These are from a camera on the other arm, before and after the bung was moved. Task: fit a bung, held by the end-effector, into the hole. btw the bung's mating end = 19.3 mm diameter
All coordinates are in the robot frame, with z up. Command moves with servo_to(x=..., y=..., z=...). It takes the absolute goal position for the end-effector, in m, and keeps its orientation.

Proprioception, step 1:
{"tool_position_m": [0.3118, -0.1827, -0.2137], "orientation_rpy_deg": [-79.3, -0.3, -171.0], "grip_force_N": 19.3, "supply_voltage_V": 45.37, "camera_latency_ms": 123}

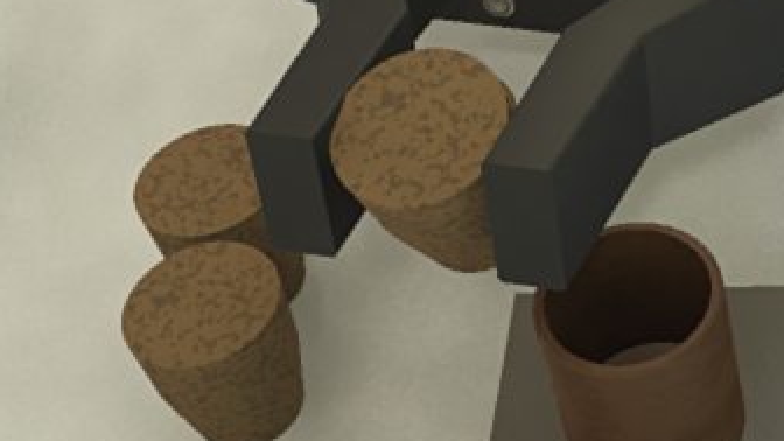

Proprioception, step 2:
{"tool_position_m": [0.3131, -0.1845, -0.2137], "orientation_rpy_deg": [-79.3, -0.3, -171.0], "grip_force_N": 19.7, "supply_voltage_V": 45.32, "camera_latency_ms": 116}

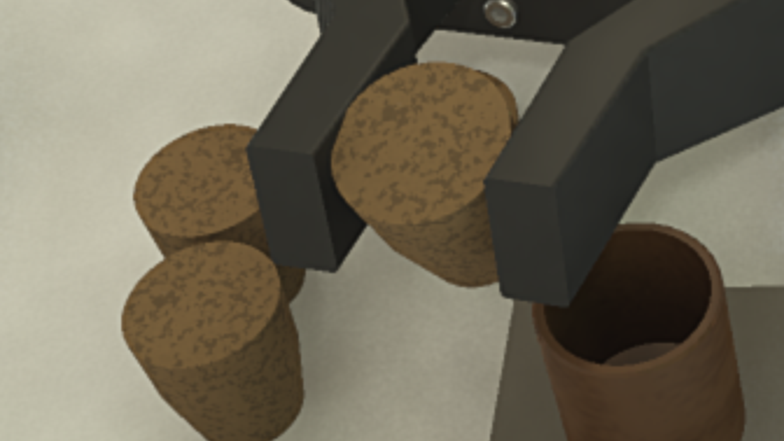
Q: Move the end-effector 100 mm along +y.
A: servo_to(x=0.3131, y=-0.0845, z=-0.2137)
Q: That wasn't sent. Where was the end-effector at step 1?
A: [0.3118, -0.1827, -0.2137]
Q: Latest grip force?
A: 19.7 N
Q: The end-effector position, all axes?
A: [0.3131, -0.1845, -0.2137]
